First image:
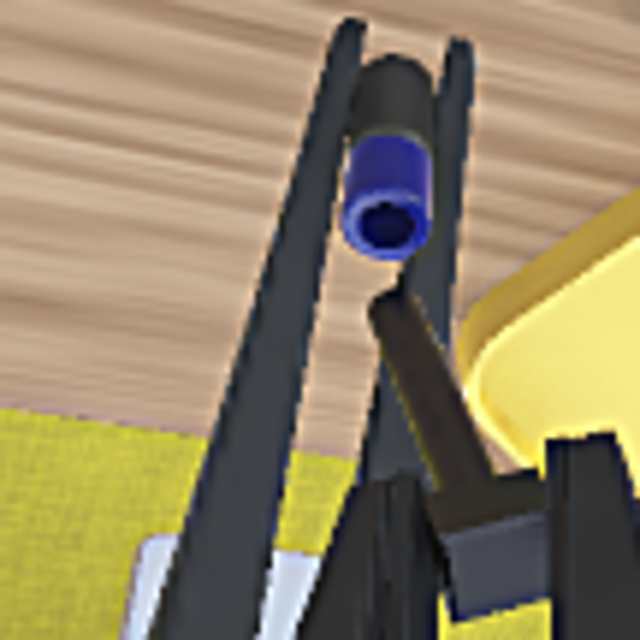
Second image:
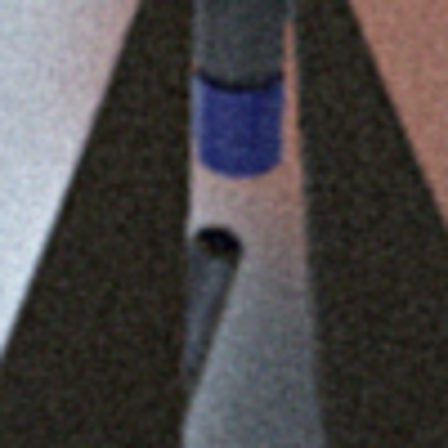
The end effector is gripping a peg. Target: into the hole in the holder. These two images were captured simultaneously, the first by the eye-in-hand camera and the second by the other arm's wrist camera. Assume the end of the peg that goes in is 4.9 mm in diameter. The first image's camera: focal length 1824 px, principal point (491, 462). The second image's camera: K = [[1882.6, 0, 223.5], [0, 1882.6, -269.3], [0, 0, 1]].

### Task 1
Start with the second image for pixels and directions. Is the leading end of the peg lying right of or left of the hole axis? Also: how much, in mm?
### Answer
2 mm left
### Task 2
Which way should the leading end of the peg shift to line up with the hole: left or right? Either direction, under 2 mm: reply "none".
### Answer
none
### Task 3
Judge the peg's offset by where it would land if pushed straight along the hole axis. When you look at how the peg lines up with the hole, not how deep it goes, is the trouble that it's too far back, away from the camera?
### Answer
No
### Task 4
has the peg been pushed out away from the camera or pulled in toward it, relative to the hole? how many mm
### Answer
pulled in toward the camera, 5 mm
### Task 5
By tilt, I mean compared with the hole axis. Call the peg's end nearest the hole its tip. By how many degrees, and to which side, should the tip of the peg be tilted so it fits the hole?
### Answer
14° to the left
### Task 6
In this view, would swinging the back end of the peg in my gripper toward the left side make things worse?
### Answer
Yes
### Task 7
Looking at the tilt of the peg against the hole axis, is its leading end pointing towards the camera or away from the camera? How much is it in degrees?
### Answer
7 degrees towards
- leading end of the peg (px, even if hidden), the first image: (392, 307)
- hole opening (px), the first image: (385, 226)
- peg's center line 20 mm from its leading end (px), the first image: (450, 442)
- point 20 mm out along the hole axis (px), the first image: (376, 373)
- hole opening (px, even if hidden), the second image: (239, 158)
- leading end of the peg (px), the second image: (221, 237)
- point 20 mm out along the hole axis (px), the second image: (236, 351)
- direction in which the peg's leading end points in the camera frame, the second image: [0.26, -0.88, -0.39]
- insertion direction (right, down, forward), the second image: [0.01, -0.96, -0.29]
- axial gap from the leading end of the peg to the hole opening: 5 mm
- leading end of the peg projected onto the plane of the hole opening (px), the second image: (221, 186)
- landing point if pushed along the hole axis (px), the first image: (394, 272)
